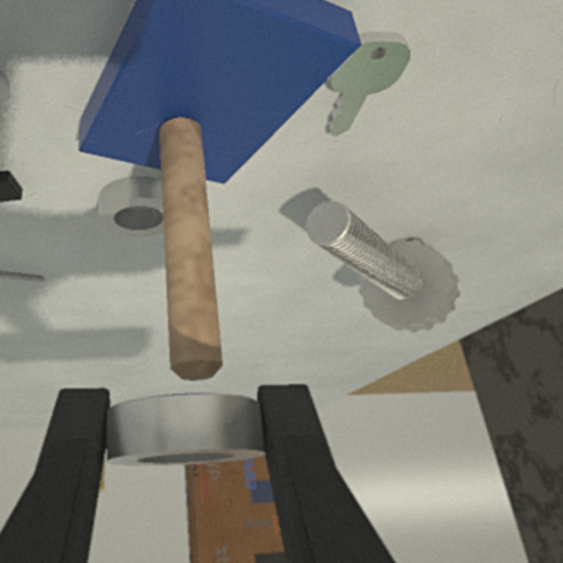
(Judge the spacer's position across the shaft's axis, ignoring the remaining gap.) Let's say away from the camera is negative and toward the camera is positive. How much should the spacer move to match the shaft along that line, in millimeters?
-4.7 mm

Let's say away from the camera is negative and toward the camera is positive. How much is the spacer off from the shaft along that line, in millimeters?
+4.7 mm

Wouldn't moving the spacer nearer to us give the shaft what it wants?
No

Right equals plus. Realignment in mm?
3.0 mm
